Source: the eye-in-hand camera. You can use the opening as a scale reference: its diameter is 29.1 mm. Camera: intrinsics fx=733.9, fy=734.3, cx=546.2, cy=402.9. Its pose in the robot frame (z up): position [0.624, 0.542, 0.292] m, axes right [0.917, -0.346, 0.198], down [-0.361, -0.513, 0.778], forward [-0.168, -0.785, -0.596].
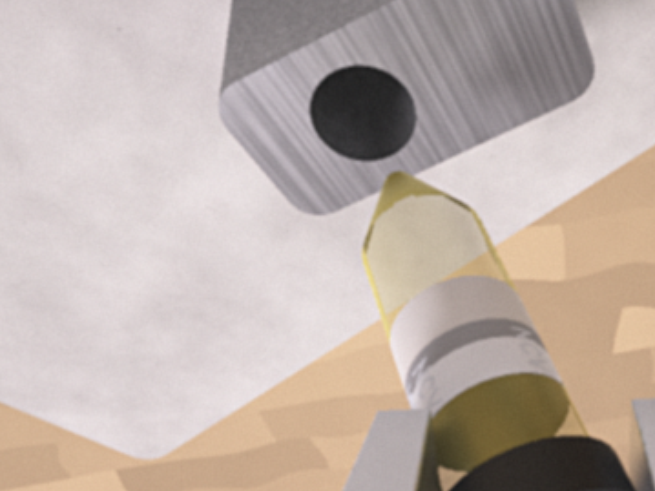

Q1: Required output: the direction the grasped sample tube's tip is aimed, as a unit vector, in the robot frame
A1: [-0.15, 0.06, -0.99]
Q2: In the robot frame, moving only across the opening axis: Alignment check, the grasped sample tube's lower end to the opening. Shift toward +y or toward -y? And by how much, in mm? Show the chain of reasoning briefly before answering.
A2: Move to the right ≈ -6.8 mm, along [0.90, -0.43, 0.00]
Move further from the camera ≈ 3.9 mm, along [-0.43, -0.90, 0.00]
y: -6.8 × -0.43 + 3.9 × -0.9 = -0.6 mm
=> -y, 0.6 mm
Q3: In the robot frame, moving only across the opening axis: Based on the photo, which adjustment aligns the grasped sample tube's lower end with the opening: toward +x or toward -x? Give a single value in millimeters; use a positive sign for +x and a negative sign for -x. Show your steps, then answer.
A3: Move to the right ≈ -6.8 mm, along [0.90, -0.43, 0.00]
Move further from the camera ≈ 3.9 mm, along [-0.43, -0.90, 0.00]
x: -6.8 × 0.9 + 3.9 × -0.43 = -7.8 mm
=> -7.8
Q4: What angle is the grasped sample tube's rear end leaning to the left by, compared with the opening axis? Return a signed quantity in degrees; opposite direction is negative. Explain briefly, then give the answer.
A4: Tip at (398, 183)
50 mm back along its center line: (455, 322)
If it were straight, that would be at (417, 329)
The difference has a component of 39.4 px to the right
At about 4.88 px/mm, that's 39.4 / 4.88 = 8.1 mm
Its rear end leans asin(8.1 / 50) = 9° that way, so its tip points to the left
=> -9
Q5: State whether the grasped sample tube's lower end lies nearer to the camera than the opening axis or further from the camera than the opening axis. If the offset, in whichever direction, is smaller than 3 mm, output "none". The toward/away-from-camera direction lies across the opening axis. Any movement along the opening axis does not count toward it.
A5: Nearer
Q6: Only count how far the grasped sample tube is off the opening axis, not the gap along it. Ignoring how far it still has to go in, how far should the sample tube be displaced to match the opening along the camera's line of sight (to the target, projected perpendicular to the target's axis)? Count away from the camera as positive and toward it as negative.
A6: +3.9 mm
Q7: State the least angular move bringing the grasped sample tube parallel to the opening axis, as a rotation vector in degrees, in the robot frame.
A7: [-4, -9, 0]
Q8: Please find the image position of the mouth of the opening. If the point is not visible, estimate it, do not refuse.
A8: (364, 115)
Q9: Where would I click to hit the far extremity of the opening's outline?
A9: (369, 161)
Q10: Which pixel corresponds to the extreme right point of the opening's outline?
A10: (416, 114)
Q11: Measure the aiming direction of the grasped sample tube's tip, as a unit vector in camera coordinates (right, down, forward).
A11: [-0.35, -0.75, 0.56]
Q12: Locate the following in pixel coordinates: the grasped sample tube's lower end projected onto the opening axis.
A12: (371, 198)
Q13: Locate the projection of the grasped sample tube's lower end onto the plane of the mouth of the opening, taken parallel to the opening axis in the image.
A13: (387, 102)
